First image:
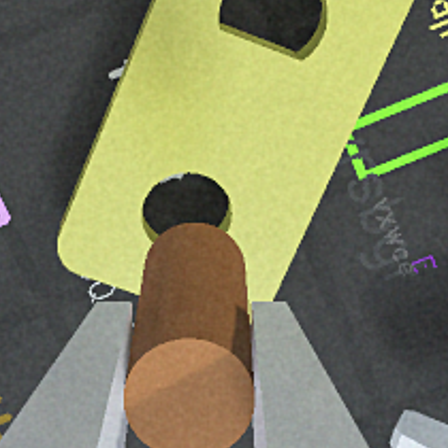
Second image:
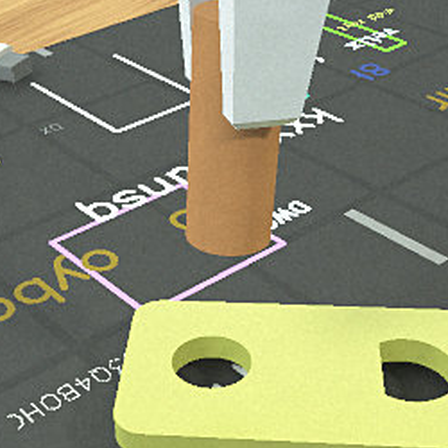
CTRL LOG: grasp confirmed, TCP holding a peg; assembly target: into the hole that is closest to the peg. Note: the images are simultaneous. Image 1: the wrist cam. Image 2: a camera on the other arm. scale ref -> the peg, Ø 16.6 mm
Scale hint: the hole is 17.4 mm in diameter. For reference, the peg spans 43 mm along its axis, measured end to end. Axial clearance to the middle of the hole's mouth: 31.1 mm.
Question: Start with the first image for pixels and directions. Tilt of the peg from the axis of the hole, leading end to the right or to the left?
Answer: Right

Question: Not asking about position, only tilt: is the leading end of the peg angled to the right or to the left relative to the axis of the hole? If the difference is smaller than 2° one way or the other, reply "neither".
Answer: Right

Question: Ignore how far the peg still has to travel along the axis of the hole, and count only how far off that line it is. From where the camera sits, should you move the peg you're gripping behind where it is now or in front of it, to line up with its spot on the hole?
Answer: Behind

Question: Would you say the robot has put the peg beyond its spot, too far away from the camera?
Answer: No

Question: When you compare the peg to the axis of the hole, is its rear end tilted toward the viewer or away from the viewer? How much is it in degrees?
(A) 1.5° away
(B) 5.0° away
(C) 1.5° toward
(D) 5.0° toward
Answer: D

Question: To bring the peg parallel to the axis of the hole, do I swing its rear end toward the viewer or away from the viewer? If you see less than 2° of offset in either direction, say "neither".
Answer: Away

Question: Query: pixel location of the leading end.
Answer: [194, 270]

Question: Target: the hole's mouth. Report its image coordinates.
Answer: [186, 214]

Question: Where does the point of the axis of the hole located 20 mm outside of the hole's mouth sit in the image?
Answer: [193, 261]

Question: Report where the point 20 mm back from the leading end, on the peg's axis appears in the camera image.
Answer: [192, 322]

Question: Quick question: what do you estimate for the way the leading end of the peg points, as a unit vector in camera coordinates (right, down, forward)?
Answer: [0.00, -0.21, 0.98]

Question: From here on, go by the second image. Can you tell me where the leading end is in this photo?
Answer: [228, 235]

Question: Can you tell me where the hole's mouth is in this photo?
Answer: [211, 361]

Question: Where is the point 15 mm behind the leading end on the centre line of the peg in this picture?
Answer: [232, 163]

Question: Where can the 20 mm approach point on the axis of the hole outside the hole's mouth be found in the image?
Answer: [211, 286]

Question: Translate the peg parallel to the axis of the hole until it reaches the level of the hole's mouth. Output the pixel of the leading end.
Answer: [227, 356]

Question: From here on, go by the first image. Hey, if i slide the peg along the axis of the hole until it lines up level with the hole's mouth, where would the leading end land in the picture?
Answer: [184, 196]

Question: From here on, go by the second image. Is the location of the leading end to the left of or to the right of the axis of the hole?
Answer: Right
